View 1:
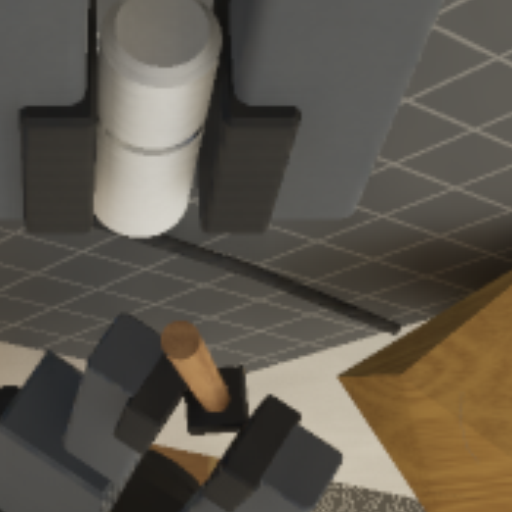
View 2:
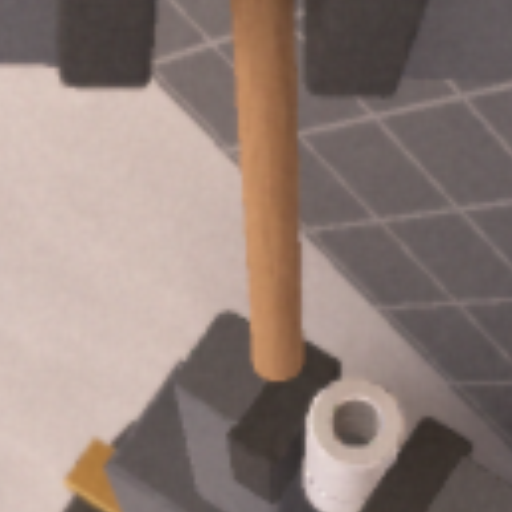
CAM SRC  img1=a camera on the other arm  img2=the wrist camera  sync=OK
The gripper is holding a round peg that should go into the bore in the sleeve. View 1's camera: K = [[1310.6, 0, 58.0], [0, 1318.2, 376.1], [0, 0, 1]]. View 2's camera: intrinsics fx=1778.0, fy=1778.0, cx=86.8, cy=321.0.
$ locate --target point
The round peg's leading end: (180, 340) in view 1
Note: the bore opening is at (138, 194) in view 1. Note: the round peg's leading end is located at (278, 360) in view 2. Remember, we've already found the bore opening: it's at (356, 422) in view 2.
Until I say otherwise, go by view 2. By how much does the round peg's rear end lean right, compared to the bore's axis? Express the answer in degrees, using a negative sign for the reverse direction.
-1

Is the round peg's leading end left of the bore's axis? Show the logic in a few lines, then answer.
Tip at (278, 360), bore at (356, 422)
Gap along the axis ≈ 21.7 mm
Pushed straight in, it lands at (276, 427)
Its miss has a component of 80.3 px left
Scale that way ≈ 10.78 px/mm
Offset = 80.3 / 10.78 = 7.4 mm
So: yes

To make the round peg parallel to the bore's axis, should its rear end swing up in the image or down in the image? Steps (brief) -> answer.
Tip at (278, 360)
30 mm back along its center line: (267, 108)
If it were straight, that would be at (281, 229)
The difference has a component of 130.4 px up in the image
At about 13.72 px/mm, that's 130.4 / 13.72 = 9.5 mm
Its rear end leans asin(9.5 / 30) = 18° that way, so its tip points down in the image
So: down

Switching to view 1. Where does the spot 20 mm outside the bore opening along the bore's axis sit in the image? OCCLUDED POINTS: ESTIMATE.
(123, 292)

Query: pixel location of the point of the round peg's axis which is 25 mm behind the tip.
(199, 372)

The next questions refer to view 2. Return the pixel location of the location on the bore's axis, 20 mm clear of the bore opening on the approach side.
(368, 360)

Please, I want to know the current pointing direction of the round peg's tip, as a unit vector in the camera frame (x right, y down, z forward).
[0.11, 0.59, 0.80]

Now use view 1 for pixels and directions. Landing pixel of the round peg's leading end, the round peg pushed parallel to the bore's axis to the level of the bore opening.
(205, 240)

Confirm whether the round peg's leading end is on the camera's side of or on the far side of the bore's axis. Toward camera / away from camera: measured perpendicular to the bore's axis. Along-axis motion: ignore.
camera's side

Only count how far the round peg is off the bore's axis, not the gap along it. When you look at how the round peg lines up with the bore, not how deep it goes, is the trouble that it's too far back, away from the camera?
No
